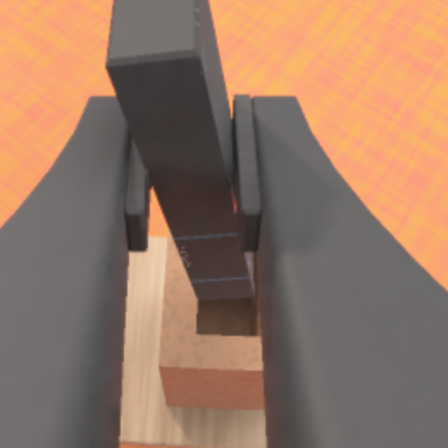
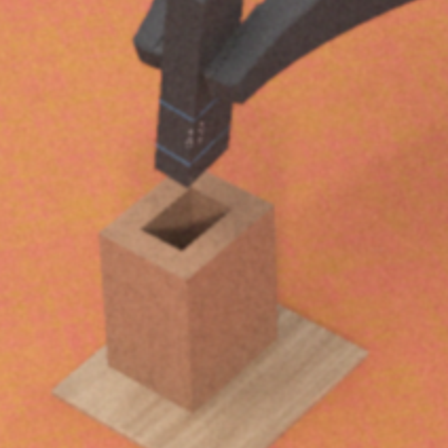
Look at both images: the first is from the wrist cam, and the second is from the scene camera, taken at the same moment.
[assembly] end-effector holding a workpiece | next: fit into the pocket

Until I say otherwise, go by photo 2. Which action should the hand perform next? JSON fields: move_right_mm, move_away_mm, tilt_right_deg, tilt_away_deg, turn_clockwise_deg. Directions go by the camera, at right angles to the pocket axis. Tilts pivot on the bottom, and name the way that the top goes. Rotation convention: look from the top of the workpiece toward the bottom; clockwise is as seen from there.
{"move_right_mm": -1.6, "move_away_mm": 0.5, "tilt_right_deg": -5, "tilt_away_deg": 9, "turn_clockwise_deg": 3}
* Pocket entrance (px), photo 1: [229, 290]
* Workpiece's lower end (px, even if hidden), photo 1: [225, 258]
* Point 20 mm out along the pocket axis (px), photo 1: [235, 247]
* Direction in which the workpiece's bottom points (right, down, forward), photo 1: [0.16, 0.59, 0.79]
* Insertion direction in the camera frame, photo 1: [0.00, 0.54, 0.84]
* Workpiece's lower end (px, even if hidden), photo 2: [191, 160]
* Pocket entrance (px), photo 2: [186, 219]
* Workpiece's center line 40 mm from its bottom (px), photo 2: [202, 29]
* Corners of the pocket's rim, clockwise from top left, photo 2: [139, 229], [191, 187], [233, 208], [182, 251]
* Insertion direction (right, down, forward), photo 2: [0.08, 0.81, 0.59]
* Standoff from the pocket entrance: 16.9 mm
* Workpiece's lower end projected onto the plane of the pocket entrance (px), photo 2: [194, 220]
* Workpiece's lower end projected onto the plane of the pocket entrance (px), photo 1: [221, 293]
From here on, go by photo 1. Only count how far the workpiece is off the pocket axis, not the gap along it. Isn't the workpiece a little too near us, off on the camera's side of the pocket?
Yes
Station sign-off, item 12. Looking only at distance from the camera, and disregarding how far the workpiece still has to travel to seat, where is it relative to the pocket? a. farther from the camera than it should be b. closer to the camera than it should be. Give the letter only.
b
